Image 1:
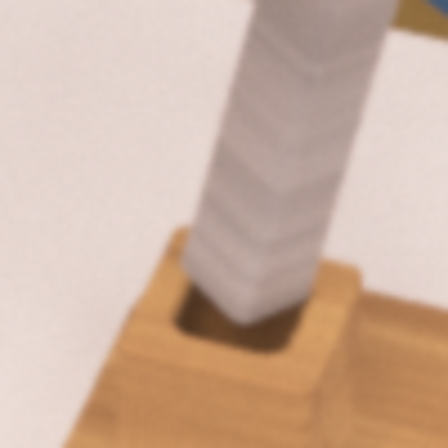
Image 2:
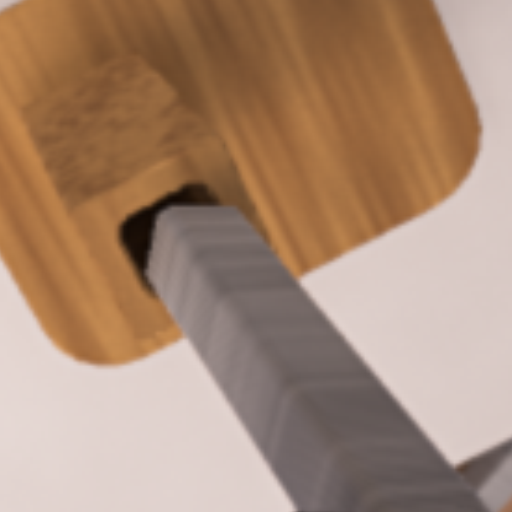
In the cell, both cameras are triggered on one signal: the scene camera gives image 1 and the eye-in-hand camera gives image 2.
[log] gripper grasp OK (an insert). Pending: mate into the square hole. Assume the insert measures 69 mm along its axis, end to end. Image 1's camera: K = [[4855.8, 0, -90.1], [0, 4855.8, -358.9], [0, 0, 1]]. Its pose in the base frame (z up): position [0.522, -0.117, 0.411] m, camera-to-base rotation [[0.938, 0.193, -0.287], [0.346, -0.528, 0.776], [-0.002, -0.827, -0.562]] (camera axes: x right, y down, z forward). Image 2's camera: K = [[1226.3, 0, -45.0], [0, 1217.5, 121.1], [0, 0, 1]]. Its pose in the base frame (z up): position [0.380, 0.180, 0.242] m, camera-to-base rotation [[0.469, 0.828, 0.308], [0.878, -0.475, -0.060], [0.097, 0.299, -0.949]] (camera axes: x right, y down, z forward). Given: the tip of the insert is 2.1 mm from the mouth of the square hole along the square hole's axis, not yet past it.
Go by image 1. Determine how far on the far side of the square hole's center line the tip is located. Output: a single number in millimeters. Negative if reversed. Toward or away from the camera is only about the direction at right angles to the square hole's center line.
1.0

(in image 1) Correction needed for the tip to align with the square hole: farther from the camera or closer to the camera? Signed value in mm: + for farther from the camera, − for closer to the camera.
-1.0

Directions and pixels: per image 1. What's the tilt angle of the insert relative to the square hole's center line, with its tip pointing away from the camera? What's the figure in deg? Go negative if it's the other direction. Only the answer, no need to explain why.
1

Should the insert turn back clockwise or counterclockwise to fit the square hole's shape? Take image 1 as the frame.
counterclockwise

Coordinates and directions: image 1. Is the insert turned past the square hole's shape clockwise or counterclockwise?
clockwise
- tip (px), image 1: (245, 278)
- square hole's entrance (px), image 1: (242, 304)
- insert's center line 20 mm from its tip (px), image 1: (295, 106)
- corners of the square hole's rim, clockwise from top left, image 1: (203, 254), (315, 281), (281, 355), (168, 328)
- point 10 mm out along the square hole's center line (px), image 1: (246, 216)
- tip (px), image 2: (193, 244)
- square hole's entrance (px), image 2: (178, 242)
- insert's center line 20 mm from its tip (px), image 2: (279, 362)
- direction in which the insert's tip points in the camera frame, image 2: [-0.20, -0.42, 0.88]
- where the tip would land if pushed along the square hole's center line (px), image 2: (187, 236)
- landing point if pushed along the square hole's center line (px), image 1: (244, 296)
